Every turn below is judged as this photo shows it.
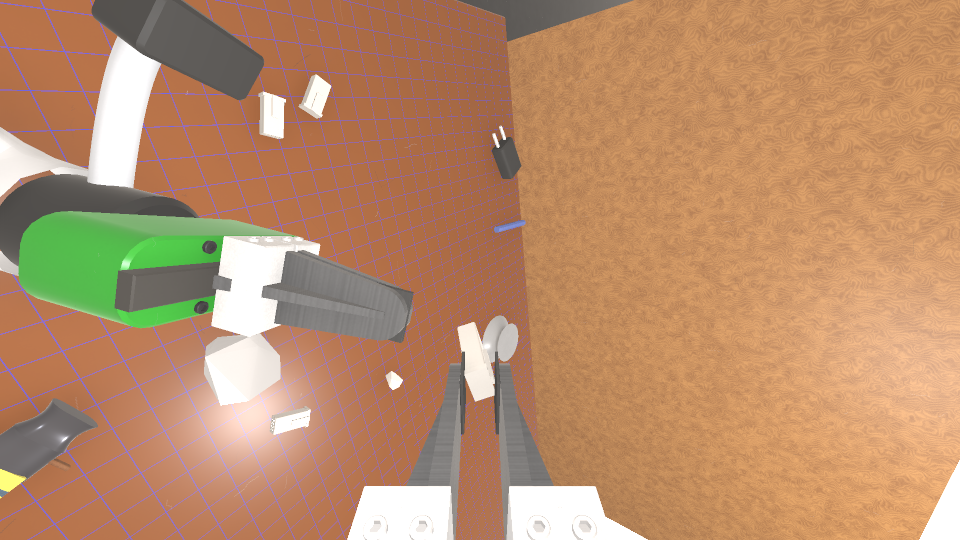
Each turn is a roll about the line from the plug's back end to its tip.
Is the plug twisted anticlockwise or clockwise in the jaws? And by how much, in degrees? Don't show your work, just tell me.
15° anticlockwise
